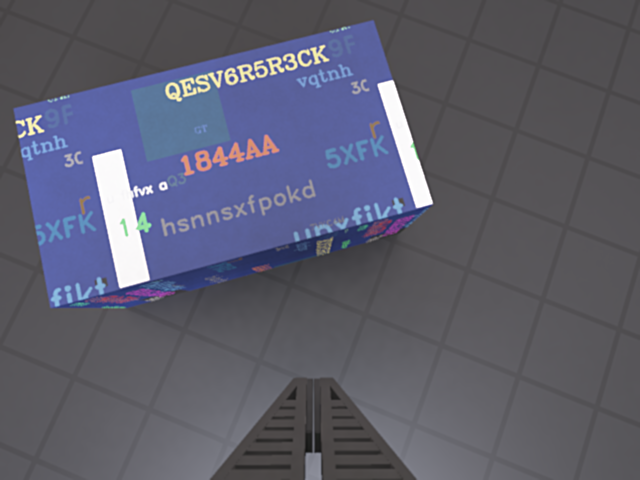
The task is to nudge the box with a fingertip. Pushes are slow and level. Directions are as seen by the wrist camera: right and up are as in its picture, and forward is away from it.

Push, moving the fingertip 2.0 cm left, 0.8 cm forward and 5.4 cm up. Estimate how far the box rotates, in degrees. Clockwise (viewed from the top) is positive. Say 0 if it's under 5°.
0
